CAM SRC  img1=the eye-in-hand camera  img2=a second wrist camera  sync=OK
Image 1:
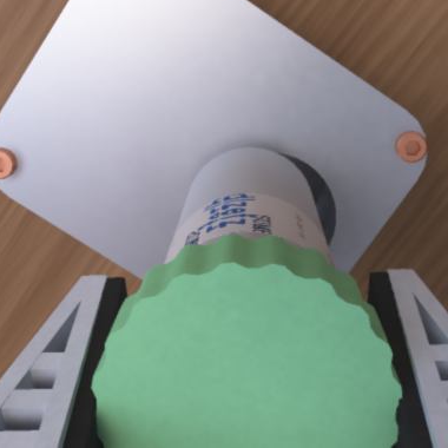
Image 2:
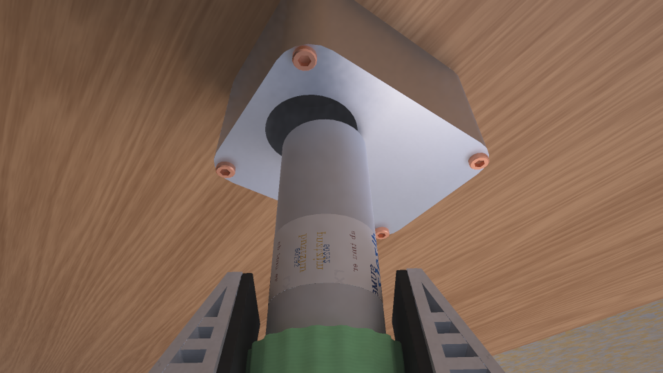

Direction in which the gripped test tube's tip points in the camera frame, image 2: [-0.02, -0.75, 0.66]
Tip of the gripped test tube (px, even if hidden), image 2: (324, 149)
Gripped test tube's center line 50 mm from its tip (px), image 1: (248, 322)
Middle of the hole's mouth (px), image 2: (311, 132)
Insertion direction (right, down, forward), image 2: [-0.02, -0.75, 0.66]
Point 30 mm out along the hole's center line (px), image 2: (309, 210)
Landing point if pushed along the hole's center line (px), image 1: (250, 202)
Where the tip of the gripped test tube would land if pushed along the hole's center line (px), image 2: (324, 141)
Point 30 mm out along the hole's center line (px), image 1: (272, 274)
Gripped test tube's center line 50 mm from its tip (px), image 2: (325, 304)
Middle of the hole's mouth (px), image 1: (268, 218)

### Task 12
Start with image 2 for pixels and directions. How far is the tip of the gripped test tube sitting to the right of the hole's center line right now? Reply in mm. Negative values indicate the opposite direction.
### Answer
3.9

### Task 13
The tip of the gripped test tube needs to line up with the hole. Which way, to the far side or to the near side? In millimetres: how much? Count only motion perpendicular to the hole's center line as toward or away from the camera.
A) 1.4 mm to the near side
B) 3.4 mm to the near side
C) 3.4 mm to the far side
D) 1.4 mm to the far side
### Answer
B

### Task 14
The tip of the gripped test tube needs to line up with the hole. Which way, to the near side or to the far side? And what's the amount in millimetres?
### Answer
Near side, 3.4 mm
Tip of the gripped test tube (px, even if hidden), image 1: (250, 207)
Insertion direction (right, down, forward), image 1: [-0.01, -0.18, 0.98]
